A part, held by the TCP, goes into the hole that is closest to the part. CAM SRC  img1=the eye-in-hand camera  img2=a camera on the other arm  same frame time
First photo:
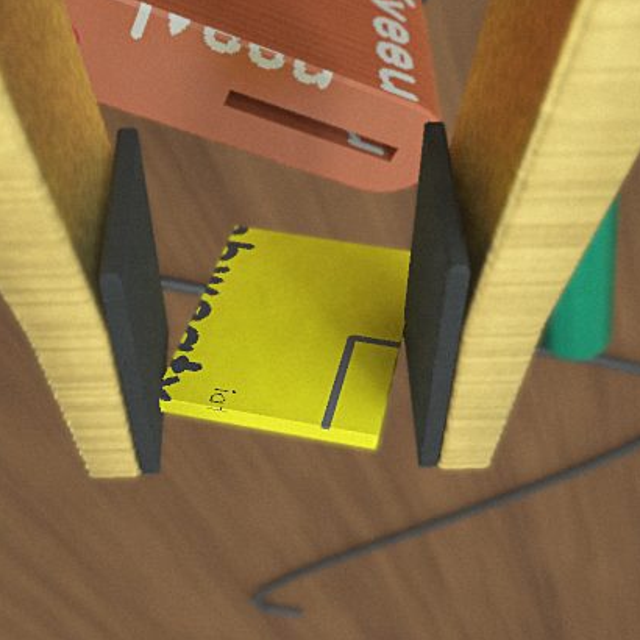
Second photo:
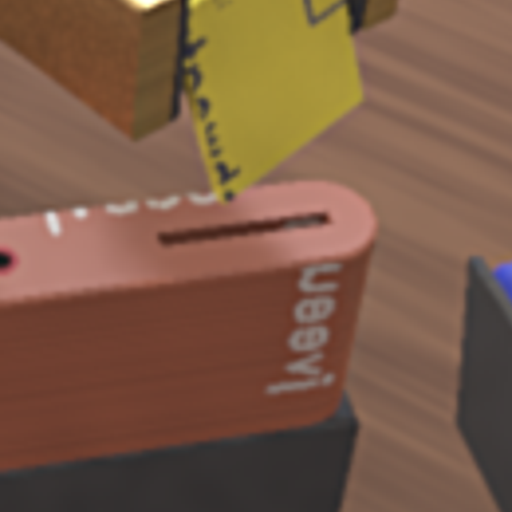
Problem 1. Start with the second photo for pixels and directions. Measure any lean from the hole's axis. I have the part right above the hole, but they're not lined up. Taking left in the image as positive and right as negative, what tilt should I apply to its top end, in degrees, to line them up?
-16°

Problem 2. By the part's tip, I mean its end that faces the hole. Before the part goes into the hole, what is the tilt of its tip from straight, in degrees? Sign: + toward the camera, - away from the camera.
-6°

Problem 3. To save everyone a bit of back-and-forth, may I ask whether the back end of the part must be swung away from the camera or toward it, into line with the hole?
Away

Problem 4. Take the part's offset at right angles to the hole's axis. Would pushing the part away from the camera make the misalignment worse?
No

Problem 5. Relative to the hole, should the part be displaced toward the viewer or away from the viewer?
Away from the viewer

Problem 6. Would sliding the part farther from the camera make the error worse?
No

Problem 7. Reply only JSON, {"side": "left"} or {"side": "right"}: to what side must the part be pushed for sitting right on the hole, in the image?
{"side": "left"}

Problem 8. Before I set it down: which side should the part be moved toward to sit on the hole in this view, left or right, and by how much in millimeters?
Left, 4.3 millimeters

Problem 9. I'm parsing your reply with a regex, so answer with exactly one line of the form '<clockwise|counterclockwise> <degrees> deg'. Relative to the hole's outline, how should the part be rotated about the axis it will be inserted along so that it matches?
clockwise 24 deg

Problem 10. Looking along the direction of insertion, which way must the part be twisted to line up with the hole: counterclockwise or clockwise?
clockwise
